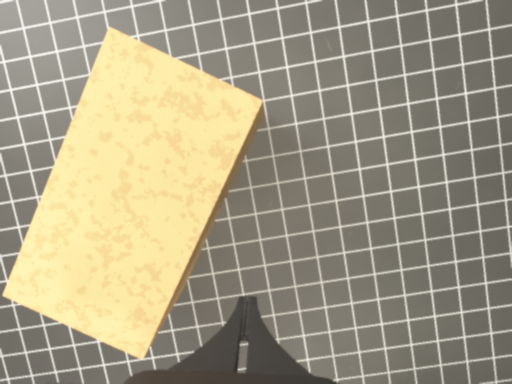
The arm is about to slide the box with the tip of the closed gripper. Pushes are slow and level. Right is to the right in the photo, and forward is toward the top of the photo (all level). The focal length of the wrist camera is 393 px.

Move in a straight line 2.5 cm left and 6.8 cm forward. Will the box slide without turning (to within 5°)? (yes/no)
no
